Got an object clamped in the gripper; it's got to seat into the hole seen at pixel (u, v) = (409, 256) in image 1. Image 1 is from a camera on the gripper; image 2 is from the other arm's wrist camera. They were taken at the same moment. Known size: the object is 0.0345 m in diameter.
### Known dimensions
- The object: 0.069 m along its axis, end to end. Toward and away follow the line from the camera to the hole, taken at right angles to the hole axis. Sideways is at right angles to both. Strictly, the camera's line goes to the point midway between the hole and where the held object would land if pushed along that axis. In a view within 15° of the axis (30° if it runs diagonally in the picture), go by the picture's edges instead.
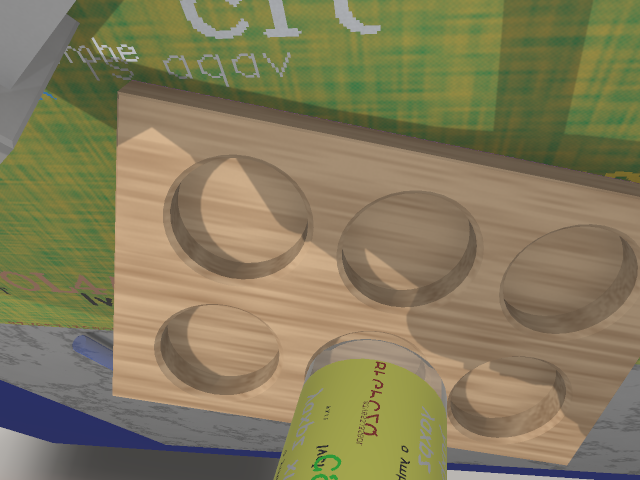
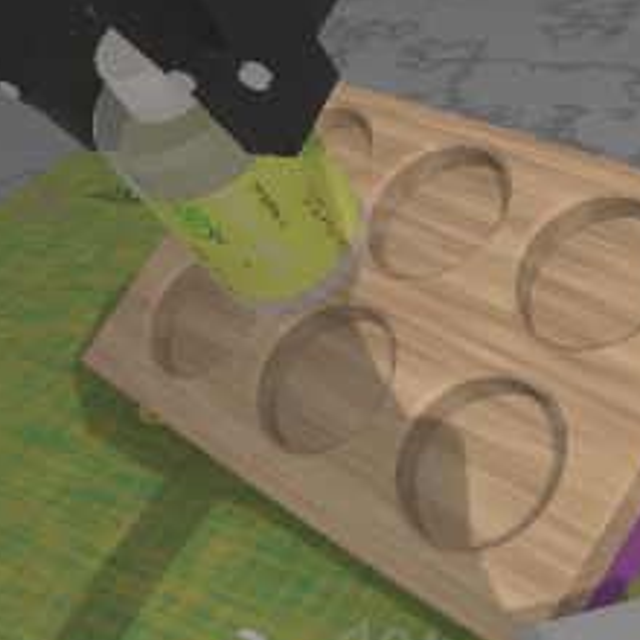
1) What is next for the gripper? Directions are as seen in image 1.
Swing the object's rear end 11 degrees to the right, pivoting on its leading end. Move the object 14.8 mm to the right and 11.6 mm toward the viewer. Then slide it straight in.
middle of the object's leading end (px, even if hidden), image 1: [375, 387]
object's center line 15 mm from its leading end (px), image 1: [367, 436]
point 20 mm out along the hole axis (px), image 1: [419, 297]
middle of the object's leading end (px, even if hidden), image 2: [296, 247]
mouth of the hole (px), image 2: [319, 373]
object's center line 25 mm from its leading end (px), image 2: [247, 184]
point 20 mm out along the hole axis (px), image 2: [274, 335]
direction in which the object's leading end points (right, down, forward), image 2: [0.17, 0.40, 0.90]
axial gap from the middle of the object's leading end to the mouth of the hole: 38.3 mm
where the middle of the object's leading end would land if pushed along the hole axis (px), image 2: [381, 330]
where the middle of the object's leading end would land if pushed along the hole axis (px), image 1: [366, 295]
